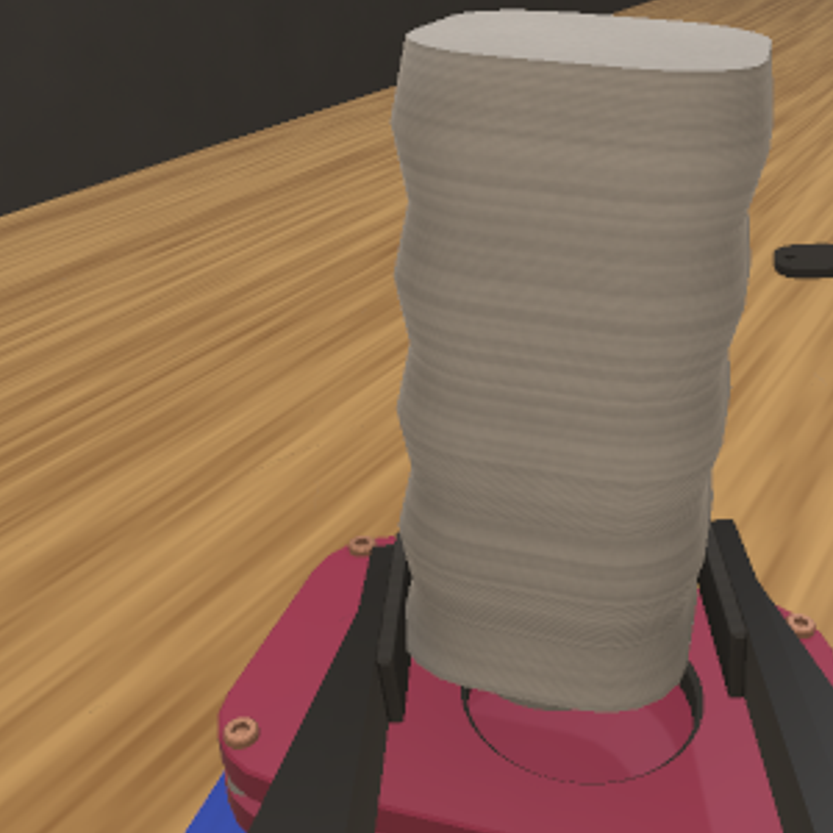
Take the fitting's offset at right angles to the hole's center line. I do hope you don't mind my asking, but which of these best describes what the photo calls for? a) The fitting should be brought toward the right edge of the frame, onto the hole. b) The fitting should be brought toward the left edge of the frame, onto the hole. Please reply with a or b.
a
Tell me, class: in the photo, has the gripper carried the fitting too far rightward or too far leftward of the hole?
It has carried it too far leftward.
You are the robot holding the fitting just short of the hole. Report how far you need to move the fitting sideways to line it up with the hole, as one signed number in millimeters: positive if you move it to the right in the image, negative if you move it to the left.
+4.5 mm
